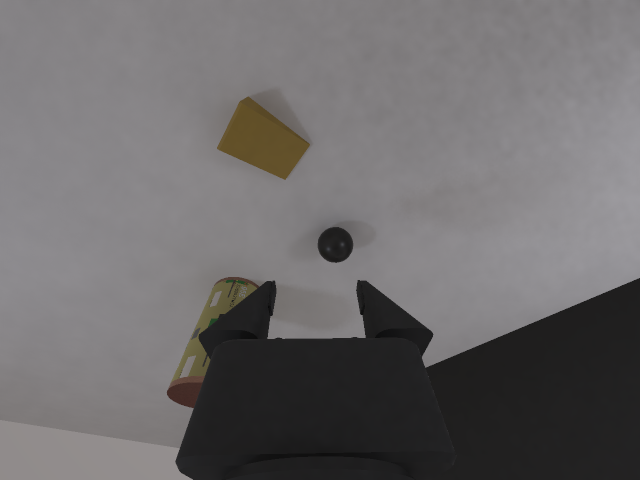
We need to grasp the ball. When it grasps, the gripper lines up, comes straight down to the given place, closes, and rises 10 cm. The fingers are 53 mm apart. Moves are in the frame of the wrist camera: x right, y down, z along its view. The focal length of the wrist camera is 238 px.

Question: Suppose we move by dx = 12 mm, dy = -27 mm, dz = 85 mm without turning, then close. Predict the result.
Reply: It's held firmly, and lifts cleanly.
